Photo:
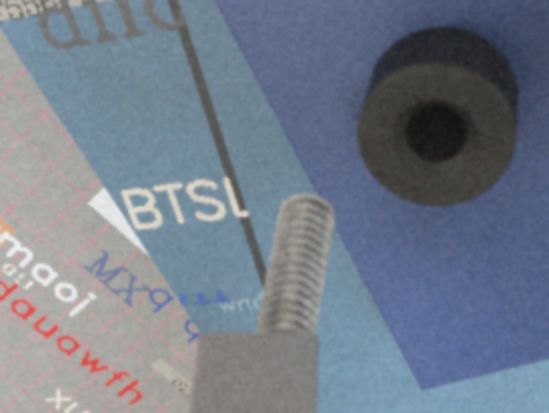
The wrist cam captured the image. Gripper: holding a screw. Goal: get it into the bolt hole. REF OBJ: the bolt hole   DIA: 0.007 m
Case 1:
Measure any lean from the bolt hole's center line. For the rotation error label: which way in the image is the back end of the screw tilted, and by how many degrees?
Right, 4°
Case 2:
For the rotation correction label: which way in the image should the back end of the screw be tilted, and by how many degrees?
Left, 4°
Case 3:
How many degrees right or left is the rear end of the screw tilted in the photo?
4° right.
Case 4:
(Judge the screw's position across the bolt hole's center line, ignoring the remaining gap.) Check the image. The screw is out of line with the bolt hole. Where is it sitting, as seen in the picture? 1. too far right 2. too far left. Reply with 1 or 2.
2
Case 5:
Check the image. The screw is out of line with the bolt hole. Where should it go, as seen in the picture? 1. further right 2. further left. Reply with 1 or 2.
1
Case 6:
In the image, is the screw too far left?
Yes
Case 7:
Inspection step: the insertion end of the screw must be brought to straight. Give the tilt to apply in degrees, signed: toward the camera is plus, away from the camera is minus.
-14°
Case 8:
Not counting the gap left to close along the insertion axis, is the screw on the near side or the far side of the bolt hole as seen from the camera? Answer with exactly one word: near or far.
far
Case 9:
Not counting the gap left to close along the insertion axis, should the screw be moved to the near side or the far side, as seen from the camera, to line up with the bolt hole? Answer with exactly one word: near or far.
near
